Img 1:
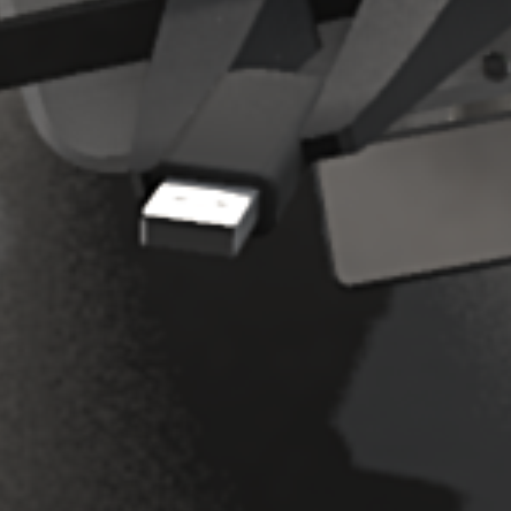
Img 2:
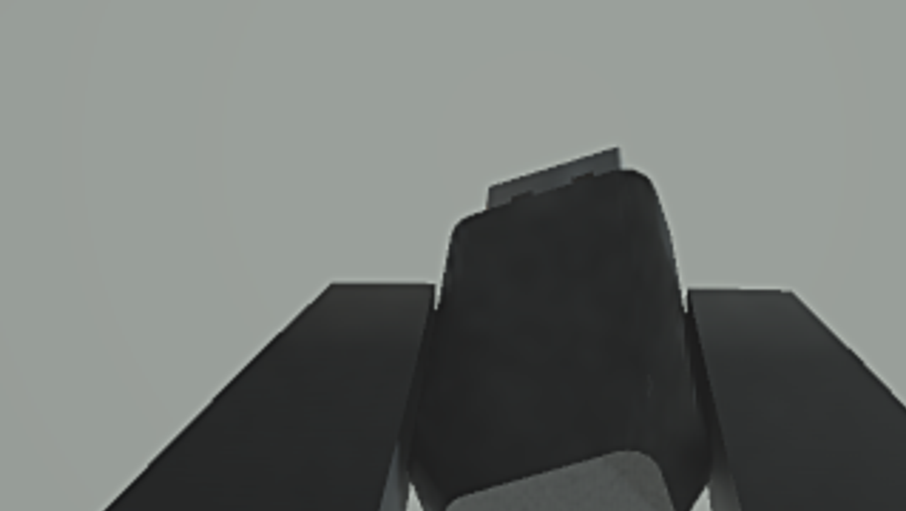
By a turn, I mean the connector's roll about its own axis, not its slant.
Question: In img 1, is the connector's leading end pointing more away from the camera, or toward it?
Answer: Toward
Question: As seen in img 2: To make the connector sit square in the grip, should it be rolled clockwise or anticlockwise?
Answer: Clockwise
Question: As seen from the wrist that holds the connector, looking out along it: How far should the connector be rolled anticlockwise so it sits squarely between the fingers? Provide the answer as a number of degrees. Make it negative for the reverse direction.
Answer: -19.2
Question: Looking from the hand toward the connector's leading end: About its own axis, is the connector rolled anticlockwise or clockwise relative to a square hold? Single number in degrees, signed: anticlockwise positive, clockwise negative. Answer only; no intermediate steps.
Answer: 19.2
